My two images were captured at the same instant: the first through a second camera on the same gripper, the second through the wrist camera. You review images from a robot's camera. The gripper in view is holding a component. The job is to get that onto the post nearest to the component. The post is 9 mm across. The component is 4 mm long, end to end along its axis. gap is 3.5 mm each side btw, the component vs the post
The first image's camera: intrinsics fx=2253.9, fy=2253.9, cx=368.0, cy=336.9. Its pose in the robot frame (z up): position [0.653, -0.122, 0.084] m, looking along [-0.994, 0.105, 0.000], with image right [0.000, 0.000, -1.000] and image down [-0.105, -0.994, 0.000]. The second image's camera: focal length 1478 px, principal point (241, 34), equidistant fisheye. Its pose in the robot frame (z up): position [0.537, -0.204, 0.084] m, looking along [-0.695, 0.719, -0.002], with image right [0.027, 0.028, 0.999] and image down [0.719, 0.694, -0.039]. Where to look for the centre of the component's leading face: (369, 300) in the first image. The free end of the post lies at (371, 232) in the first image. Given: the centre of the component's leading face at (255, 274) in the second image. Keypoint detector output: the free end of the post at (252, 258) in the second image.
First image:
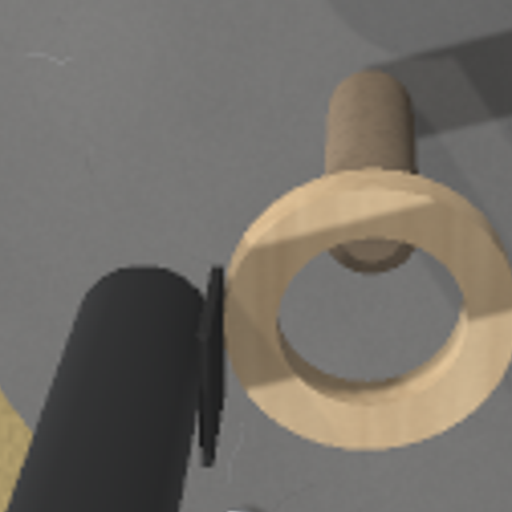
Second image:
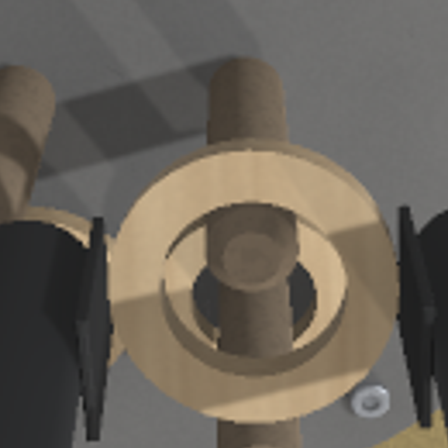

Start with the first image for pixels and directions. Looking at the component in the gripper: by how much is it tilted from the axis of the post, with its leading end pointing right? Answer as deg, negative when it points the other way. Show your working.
Leading end at (369, 300)
10 mm back along its center line: (376, 358)
If it were straight, that would be at (369, 341)
The difference has a component of 7.6 px right
At about 12.38 px/mm, that's 7.6 / 12.38 = 0.6 mm
Its back end leans asin(0.6 / 10) = 3° that way, so its leading end points left
So: -3
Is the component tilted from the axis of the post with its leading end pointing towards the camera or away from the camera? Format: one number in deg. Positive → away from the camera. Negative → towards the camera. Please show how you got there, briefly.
If it were straight, the component would be seen about 19° from end-on
It's seen about 28° from end-on
Its back end leans 28 - 19 = 9° away from the camera, so its leading end points towards the camera
So: -9
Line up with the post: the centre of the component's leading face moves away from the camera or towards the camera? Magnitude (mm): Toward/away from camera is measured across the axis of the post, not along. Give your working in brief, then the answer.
The first image: leading end at (369, 300), post at (371, 232)
The second image: leading end at (255, 274), post at (252, 258)
Let g be the gap along the axis, d the offset away from the first image's camera, and s the offset to the right in the first image
s ≈ -0.2 mm
In the first image it looks 5.8 mm out along the axis: 0.3 g + 0.95 d = 5.8
In the second image it looks 1.4 mm out along the axis: 0.48 g - 0.88 d = 1.4
Solving: g = 8.9 mm, d = 3.3 mm
So: 3.3 mm towards
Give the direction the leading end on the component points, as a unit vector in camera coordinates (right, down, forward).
[-0.06, -0.49, 0.87]
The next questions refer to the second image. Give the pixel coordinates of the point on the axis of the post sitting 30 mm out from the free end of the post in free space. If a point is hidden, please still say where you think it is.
(259, 445)
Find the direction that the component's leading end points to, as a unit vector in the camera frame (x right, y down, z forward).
[0.06, -0.19, 0.98]
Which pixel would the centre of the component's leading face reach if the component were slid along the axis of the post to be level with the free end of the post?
(253, 227)
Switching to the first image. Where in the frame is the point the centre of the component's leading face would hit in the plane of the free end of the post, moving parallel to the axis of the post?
(369, 266)
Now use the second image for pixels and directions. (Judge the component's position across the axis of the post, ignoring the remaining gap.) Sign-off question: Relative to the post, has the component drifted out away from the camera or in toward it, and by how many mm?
In toward the camera, 3.2 mm
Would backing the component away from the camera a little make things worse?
No
